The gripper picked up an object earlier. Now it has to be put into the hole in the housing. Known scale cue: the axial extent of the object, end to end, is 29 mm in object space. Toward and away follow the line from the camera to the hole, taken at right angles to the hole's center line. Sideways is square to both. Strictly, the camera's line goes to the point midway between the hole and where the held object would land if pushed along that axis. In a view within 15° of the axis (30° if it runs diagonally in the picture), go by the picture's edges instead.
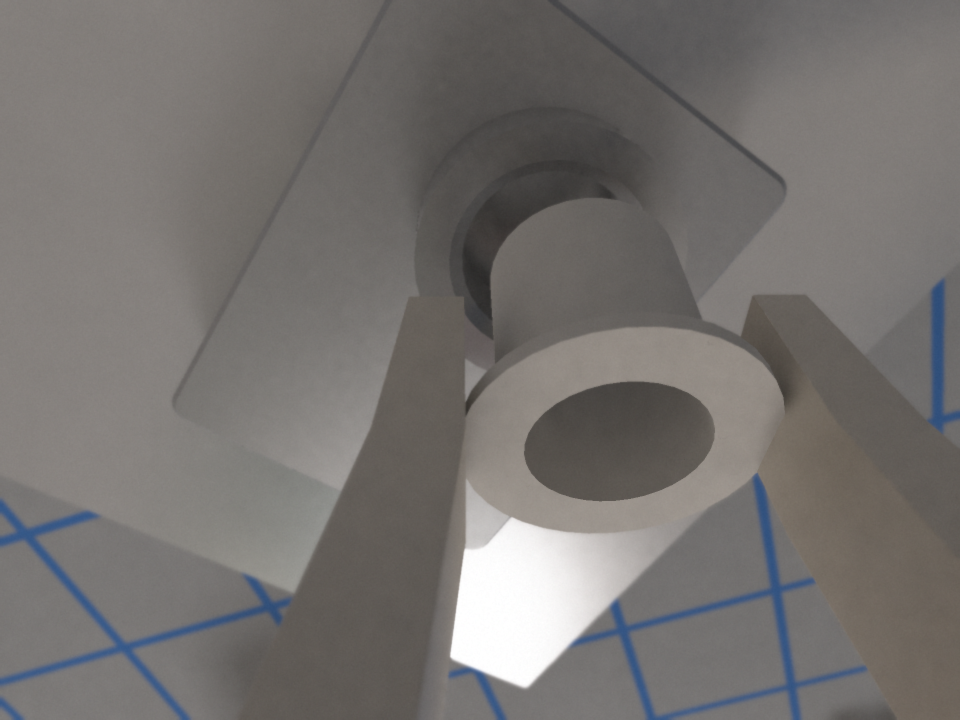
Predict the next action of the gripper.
Swing the object's tail end 8° right and 14° toward the camera, pivoting on its leading end. Move the object 3.2 mm left and 1.2 mm away from the camera. Then guide it straight in.

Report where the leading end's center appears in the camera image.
(582, 279)

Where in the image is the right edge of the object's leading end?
(673, 246)

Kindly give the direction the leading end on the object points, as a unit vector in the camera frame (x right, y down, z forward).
[-0.02, -0.70, 0.72]

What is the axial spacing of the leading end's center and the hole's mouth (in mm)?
12.6 mm

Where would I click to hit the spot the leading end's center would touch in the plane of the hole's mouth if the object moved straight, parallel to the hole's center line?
(567, 248)

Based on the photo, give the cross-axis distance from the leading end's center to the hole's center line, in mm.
3.4 mm
